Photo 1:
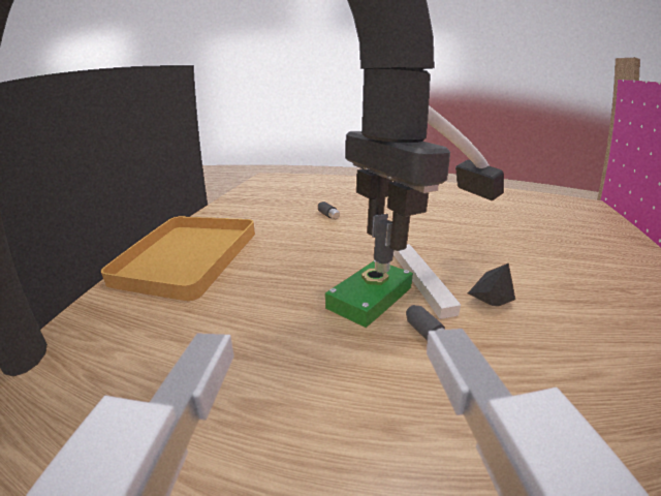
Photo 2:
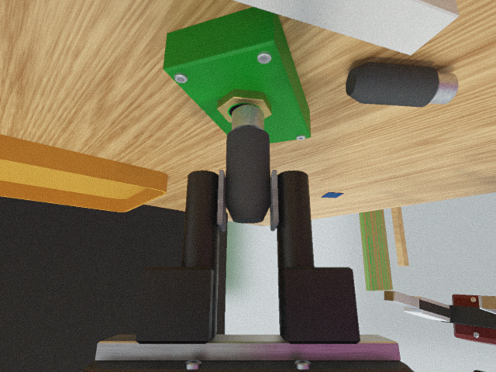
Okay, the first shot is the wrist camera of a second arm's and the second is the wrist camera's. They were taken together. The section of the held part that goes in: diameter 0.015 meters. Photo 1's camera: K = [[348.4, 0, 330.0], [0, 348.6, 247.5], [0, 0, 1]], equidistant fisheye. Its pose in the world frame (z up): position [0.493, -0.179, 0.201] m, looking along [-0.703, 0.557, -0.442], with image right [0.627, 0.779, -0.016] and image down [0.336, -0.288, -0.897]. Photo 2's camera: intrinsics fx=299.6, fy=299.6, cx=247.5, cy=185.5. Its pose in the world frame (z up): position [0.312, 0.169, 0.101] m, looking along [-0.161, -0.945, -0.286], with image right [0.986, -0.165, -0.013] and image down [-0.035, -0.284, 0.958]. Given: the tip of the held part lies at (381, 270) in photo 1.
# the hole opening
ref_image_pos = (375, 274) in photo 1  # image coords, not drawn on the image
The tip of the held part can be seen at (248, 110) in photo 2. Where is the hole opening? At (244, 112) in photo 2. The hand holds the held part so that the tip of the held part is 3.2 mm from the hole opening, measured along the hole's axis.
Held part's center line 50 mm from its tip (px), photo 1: (386, 224)
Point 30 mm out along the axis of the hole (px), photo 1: (376, 247)
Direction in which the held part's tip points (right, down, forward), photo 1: [-0.02, 0.90, 0.44]
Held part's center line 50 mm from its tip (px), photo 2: (248, 215)
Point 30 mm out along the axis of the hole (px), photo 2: (243, 169)
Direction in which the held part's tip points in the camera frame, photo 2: [0.00, -0.95, 0.31]
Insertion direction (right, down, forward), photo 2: [0.01, -0.96, 0.29]
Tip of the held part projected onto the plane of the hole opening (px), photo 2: (248, 104)
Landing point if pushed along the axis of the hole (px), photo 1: (381, 273)
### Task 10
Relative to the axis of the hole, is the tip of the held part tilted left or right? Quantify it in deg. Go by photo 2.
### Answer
Left, 1°
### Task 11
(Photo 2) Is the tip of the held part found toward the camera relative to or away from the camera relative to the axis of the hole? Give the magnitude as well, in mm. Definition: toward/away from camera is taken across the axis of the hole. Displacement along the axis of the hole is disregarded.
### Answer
Toward, 6.8 mm
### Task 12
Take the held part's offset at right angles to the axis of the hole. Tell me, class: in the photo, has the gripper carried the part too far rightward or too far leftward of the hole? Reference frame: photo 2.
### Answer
It has carried it too far rightward.
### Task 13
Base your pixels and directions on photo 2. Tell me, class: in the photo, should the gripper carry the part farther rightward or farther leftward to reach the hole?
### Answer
It should carry it farther leftward.
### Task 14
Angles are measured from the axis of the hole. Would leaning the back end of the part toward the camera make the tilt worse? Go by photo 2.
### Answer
Yes
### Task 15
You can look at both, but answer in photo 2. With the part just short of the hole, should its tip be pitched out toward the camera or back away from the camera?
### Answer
Out toward the camera
